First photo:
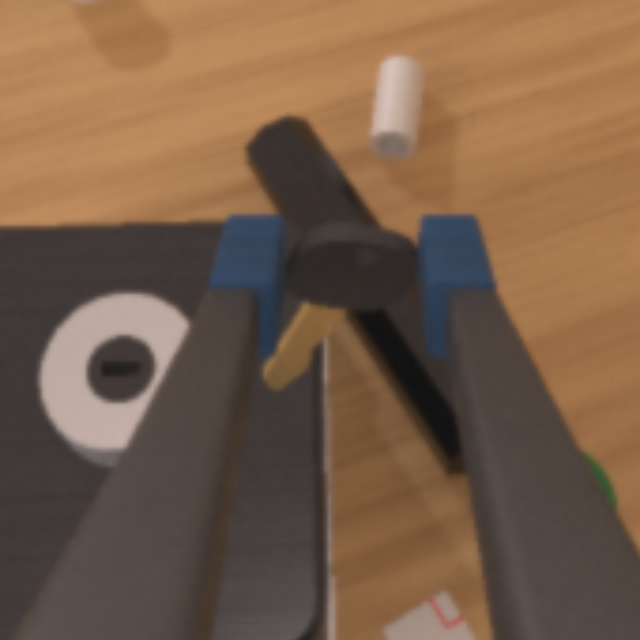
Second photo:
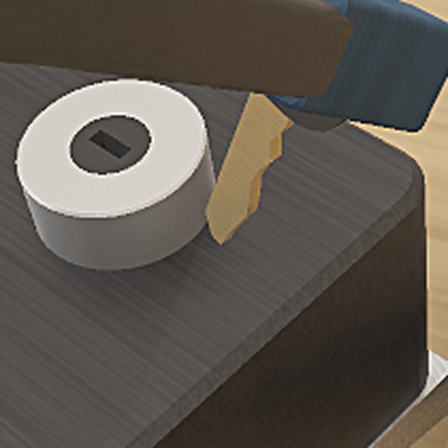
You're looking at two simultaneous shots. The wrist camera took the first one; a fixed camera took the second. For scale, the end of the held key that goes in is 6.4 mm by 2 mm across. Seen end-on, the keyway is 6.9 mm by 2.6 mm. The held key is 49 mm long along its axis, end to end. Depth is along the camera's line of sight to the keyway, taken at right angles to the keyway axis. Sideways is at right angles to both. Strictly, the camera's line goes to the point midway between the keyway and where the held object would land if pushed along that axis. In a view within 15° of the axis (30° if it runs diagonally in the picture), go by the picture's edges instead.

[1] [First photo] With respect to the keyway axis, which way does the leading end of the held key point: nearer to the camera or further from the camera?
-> Nearer

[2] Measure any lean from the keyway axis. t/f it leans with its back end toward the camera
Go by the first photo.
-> false

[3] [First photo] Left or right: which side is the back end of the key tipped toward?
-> Right

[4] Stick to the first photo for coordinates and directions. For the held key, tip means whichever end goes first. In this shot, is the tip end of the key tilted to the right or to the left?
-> It's tilted to the left.

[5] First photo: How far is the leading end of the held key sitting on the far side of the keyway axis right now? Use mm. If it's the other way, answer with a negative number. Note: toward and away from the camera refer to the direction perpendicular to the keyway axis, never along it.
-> -13.7

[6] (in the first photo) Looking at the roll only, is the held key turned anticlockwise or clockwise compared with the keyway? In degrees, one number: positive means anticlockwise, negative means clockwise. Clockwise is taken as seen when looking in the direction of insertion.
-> -1.9

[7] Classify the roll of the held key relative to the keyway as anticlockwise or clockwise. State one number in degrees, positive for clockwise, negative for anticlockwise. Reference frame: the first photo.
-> +1.9

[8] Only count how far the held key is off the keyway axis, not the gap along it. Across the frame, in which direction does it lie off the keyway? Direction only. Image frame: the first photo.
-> right
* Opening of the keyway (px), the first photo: (121, 368)
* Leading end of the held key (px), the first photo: (276, 383)
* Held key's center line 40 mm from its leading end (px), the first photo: (353, 265)
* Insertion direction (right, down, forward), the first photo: [0.00, 0.54, 0.84]
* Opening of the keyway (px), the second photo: (110, 144)
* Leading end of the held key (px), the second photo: (221, 236)
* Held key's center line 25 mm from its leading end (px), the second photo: (269, 120)
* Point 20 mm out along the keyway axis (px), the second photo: (82, 38)
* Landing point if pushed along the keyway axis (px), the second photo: (223, 246)
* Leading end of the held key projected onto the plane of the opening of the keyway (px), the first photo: (276, 387)

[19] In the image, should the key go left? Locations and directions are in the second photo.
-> Yes

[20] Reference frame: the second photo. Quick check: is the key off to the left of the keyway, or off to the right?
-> It's off to the right.
